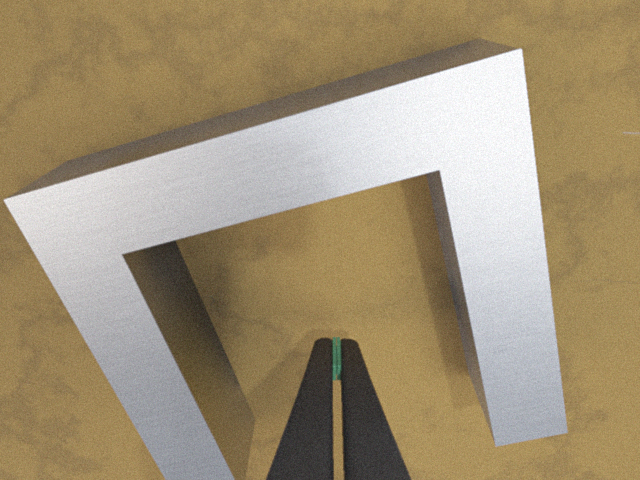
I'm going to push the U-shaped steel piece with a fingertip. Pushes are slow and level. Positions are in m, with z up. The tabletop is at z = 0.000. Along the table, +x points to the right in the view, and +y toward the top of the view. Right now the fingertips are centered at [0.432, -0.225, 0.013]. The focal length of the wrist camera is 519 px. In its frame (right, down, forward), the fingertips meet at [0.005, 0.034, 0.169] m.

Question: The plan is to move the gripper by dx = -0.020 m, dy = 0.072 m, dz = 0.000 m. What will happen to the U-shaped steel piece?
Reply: It slides along with almost no turn.

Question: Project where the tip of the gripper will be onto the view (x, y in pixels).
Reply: [266, 122]

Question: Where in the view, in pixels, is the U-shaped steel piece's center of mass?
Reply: [304, 261]

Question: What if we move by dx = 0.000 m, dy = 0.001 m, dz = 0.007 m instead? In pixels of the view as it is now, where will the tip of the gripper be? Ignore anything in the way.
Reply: [336, 354]

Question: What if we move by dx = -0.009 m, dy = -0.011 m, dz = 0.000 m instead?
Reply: [309, 369]
